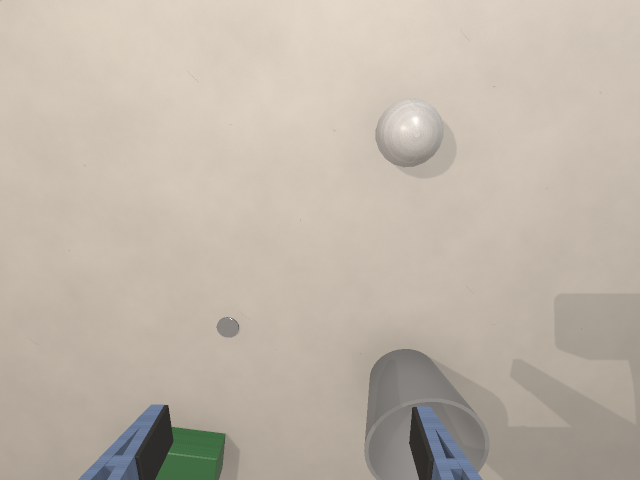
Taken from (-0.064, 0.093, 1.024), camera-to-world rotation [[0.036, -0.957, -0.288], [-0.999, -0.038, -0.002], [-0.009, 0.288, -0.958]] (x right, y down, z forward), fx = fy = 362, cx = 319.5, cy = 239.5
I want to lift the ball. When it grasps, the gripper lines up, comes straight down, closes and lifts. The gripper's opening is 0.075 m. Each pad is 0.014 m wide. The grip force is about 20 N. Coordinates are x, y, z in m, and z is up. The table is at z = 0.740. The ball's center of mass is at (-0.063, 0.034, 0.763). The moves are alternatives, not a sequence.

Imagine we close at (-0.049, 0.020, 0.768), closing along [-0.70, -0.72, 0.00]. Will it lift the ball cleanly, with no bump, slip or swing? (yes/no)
no

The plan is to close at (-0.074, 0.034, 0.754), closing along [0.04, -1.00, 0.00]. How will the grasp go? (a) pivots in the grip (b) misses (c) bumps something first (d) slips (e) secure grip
e

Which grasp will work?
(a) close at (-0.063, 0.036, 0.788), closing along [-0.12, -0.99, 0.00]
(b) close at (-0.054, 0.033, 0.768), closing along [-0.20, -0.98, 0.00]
(b)

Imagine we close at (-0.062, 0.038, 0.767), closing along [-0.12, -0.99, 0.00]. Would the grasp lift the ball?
Yes

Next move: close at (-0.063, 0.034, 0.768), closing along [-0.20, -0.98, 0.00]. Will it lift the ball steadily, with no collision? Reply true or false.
true
